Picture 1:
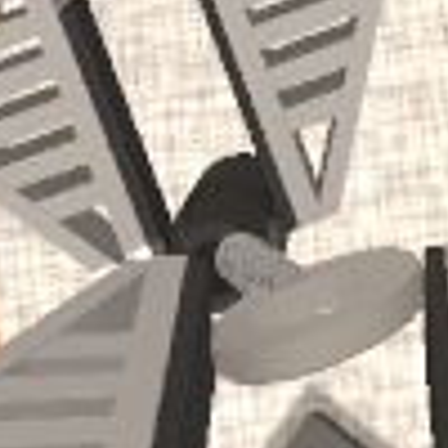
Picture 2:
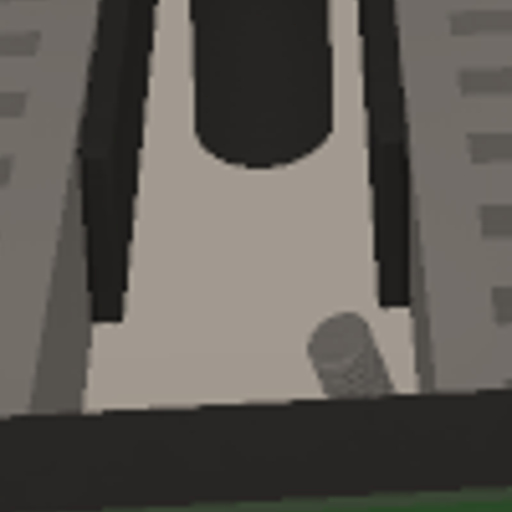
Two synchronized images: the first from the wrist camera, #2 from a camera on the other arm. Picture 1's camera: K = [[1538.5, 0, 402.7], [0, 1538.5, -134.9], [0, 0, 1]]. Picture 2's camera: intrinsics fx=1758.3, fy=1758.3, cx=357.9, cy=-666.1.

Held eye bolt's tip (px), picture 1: (238, 256)
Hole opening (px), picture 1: (216, 268)
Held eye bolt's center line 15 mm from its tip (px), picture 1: (289, 292)
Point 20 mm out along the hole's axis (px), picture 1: (192, 327)
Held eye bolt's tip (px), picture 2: (337, 338)
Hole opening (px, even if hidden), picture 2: (265, 130)
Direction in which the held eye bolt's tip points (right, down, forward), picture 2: [-0.32, -0.92, -0.23]
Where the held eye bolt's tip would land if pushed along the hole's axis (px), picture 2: (331, 151)
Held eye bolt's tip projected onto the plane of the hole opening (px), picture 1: (248, 227)
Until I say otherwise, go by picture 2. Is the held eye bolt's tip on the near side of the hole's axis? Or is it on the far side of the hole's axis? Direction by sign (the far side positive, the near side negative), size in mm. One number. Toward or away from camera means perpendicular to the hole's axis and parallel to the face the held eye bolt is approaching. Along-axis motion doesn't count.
-2.4
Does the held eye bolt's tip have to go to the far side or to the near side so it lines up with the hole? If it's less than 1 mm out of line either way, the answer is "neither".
Far side
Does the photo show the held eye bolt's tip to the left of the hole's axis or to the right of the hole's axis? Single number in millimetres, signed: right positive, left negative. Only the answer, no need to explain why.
3.8
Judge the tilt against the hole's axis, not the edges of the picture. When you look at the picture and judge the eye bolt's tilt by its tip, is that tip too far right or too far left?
The tip is too far left.
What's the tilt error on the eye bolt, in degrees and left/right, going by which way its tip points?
18° left
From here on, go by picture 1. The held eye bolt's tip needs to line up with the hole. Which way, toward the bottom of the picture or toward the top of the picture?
Down
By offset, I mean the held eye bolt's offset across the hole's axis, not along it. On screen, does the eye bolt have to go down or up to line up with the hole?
Down
